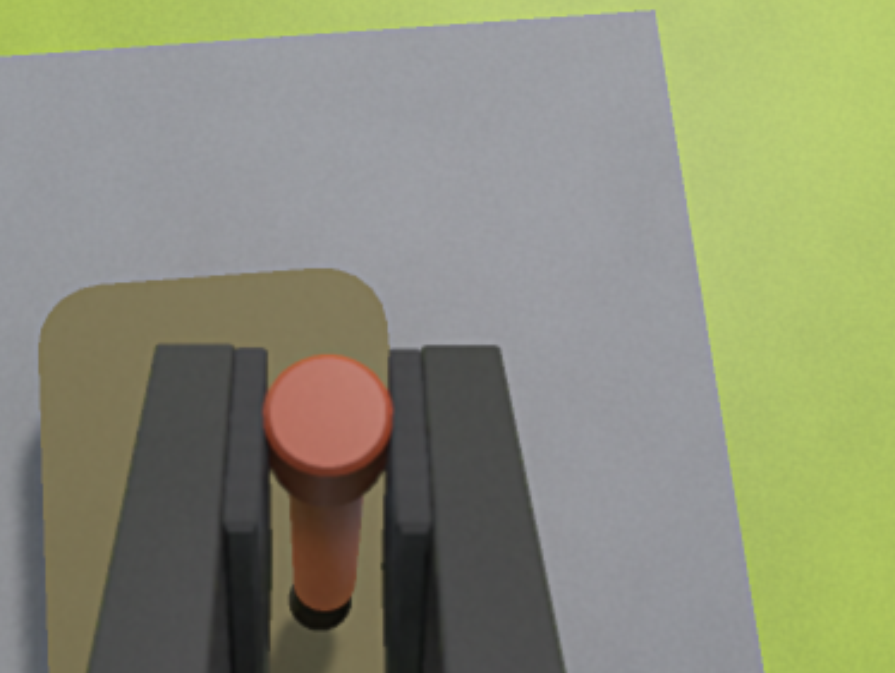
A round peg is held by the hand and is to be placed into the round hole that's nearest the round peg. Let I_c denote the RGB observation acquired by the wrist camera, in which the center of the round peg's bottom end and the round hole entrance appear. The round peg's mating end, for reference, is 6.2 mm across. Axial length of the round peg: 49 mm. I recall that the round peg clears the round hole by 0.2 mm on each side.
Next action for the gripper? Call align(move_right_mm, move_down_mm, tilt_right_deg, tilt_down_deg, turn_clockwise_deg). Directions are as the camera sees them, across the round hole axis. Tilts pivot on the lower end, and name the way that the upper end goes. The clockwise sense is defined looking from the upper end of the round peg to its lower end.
align(-0.4, 0.3, 0, 2, 0)
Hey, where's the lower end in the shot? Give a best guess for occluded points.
(324, 581)
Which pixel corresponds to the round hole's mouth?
(320, 599)
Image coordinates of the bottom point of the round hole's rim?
(320, 631)
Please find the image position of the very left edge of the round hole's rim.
(288, 599)
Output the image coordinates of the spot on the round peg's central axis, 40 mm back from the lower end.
(327, 452)
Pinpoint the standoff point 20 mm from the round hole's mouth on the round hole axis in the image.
(319, 554)
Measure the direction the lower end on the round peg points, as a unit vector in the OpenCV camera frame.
[-0.01, 0.33, 0.95]
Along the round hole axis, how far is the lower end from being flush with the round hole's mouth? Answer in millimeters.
Hard to tell when looking along the axis: roughly 0 to 18 mm. A look from the side would help.
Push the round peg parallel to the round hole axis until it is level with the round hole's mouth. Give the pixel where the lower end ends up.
(324, 597)
